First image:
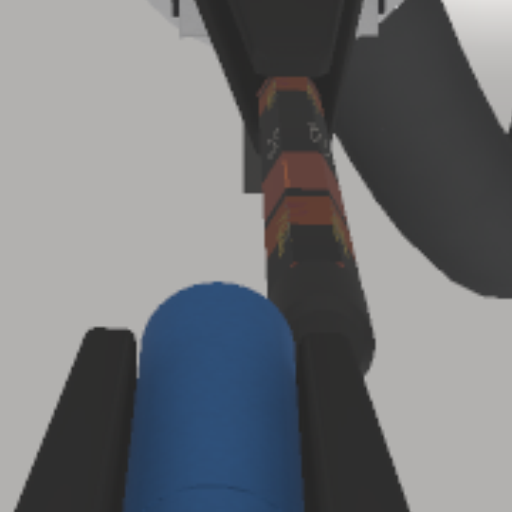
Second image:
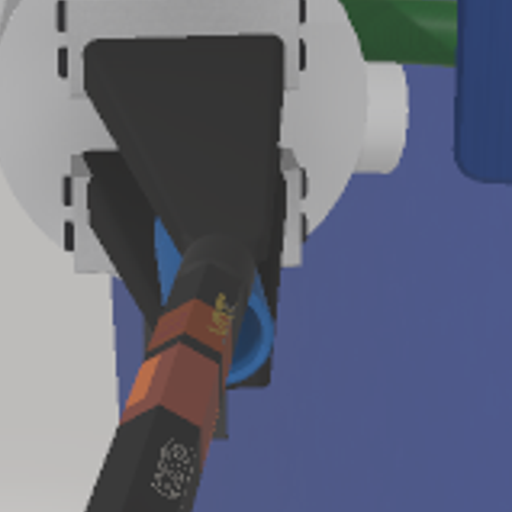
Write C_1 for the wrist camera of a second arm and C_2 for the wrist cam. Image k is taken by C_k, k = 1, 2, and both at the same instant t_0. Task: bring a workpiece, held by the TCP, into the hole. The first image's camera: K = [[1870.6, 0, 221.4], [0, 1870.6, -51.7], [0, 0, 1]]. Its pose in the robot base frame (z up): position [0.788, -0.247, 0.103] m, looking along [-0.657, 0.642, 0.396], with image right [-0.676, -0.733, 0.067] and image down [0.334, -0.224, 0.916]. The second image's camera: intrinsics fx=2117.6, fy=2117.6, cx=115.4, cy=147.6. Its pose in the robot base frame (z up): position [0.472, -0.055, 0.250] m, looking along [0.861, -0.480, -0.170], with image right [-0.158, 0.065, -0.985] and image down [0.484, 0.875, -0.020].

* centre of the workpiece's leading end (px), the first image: [322, 349]
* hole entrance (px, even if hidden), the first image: [217, 350]
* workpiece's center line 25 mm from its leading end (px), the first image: [311, 266]
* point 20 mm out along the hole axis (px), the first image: [219, 248]
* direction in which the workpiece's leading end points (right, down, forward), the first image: [-0.01, 0.11, -0.99]
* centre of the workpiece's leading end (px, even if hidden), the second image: [219, 267]
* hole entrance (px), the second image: [221, 335]
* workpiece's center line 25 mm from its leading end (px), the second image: [197, 334]
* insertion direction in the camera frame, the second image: [-0.02, -0.23, 0.97]
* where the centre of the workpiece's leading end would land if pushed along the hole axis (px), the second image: [218, 265]
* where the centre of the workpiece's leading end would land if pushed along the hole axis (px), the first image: [323, 354]

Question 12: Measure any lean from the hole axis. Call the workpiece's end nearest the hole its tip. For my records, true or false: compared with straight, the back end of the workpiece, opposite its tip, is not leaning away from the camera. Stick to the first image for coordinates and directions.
False

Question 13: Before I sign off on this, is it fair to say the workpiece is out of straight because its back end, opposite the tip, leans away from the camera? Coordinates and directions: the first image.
Yes

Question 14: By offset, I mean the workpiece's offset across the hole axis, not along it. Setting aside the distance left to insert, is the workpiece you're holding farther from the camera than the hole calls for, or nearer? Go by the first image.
Farther

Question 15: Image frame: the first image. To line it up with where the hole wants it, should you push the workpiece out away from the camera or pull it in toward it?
Pull in

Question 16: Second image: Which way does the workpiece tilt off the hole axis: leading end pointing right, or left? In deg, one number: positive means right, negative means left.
9

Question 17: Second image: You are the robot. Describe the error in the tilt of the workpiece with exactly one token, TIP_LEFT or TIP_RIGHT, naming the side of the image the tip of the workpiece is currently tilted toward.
TIP_RIGHT

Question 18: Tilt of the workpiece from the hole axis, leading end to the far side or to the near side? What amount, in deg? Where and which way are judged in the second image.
2 degrees to the far side

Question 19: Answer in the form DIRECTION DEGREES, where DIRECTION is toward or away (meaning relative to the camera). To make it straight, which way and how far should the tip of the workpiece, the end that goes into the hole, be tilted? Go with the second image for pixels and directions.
toward 2
